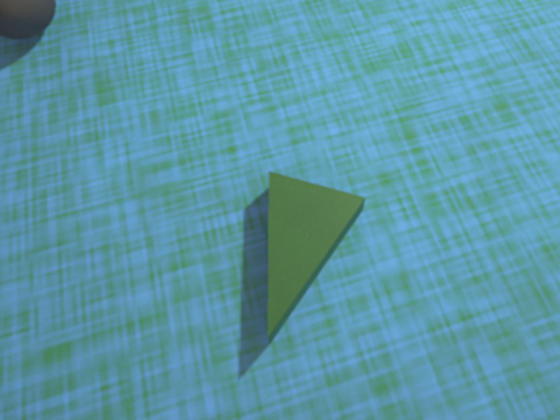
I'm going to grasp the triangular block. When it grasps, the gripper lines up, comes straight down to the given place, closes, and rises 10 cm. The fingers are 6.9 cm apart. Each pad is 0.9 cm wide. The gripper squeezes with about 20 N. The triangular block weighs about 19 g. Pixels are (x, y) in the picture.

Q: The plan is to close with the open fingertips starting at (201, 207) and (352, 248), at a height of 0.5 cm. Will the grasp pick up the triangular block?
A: Yes.
